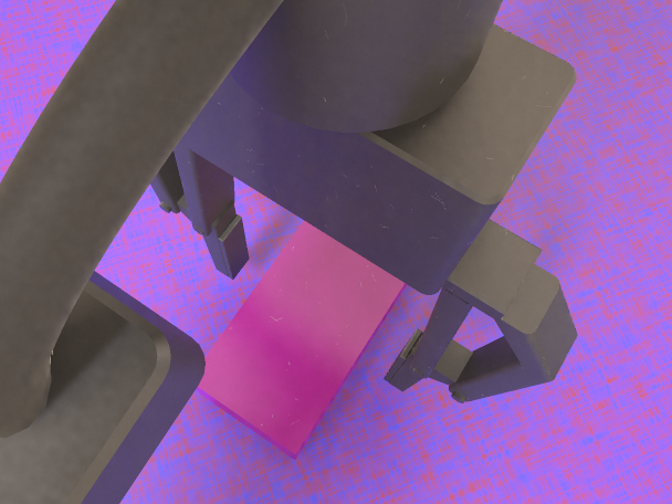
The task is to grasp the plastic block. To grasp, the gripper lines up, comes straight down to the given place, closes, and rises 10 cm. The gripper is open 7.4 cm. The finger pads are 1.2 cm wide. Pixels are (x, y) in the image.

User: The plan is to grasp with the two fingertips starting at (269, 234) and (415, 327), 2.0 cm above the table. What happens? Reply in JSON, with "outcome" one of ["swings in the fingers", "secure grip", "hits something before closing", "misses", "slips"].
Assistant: {"outcome": "secure grip"}
